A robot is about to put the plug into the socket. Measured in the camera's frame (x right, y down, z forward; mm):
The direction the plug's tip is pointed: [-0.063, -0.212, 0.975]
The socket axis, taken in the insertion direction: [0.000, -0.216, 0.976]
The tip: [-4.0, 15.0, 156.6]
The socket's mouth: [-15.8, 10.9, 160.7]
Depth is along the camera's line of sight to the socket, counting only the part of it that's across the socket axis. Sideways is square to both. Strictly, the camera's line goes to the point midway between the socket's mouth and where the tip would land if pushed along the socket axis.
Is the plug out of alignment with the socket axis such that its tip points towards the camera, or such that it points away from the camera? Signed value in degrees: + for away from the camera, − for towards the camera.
1
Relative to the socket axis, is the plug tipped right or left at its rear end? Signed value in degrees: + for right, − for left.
3
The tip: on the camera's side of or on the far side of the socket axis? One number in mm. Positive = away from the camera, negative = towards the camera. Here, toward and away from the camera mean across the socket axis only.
0.6
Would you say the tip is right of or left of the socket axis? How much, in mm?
12.2 mm right
